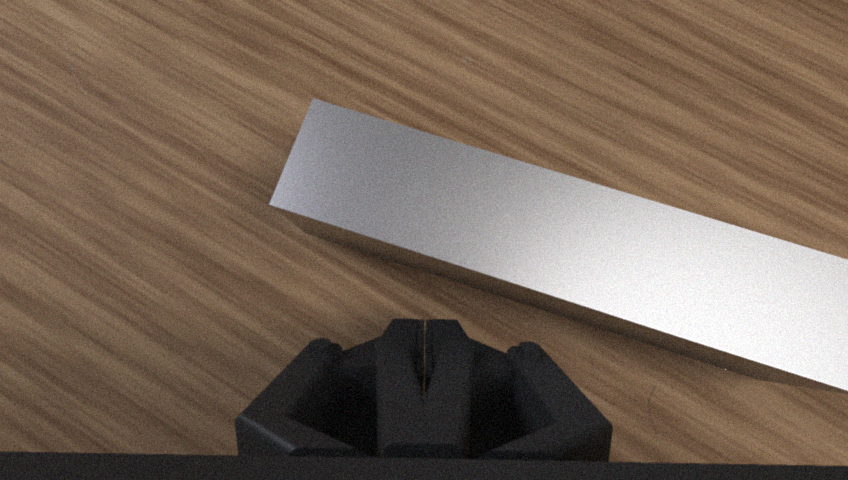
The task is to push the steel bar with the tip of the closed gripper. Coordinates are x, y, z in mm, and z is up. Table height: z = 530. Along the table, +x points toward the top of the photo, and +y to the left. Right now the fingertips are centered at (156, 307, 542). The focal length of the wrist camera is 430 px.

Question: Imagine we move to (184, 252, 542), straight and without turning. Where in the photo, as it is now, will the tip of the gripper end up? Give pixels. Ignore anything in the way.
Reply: (623, 256)

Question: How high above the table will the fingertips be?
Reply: 12 mm

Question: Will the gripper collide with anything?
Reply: Yes

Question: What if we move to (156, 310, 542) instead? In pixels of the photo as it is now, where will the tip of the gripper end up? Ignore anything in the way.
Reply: (409, 360)
